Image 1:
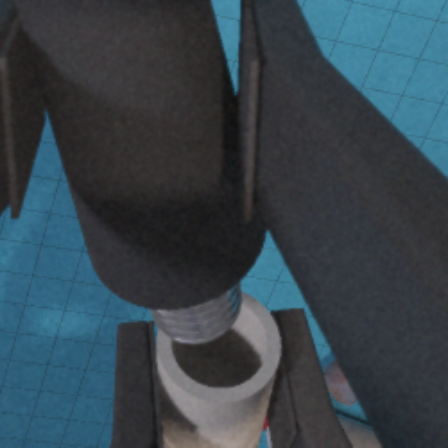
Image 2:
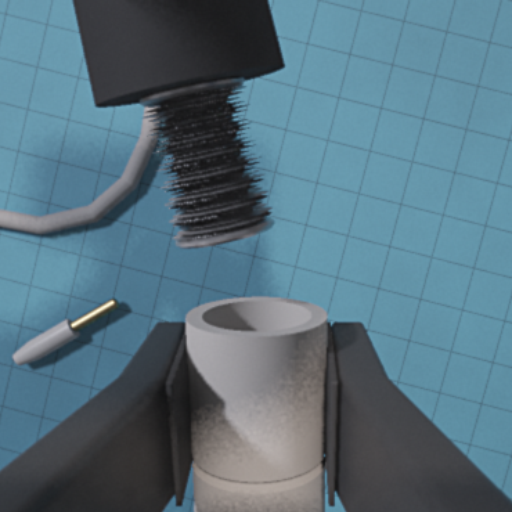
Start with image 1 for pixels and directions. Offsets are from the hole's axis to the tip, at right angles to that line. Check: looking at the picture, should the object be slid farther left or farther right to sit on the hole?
Farther right
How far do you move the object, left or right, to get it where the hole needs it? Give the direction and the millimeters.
4.6 mm right
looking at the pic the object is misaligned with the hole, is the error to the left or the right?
to the left
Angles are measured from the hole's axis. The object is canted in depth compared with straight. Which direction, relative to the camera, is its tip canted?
Away from the camera
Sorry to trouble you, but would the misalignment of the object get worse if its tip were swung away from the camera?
Yes
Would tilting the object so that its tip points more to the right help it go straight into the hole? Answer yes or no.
no
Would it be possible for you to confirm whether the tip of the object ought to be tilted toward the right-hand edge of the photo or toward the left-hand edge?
It ought to be tilted toward the left-hand edge.
